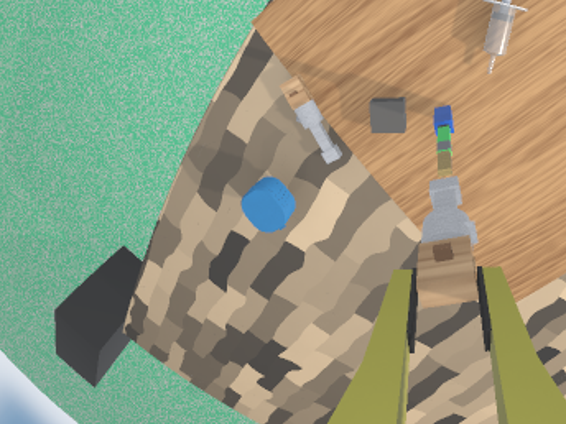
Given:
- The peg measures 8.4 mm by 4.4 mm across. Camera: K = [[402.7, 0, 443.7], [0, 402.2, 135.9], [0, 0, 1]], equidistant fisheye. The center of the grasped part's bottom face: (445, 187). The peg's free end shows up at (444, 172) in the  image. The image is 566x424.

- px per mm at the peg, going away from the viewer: 1.5
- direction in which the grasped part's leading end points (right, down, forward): [-0.01, -0.30, 0.95]
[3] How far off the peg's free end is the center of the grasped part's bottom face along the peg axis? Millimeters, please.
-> Unclear at this size: roughly 18 to 43 mm. A closer look would settle it.
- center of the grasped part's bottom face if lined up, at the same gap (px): (445, 187)
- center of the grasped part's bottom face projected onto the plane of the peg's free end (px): (445, 172)
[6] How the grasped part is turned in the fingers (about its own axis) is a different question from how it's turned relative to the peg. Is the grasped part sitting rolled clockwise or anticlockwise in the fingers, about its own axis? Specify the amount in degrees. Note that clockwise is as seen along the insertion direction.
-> 10 degrees anticlockwise
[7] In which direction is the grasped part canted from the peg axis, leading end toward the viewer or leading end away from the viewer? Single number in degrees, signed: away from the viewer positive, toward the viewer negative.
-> 0
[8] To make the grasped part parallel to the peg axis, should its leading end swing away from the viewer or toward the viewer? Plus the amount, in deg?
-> 0 degrees
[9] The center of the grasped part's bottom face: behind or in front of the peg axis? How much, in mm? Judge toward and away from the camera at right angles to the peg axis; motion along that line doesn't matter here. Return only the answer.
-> 0.0 mm
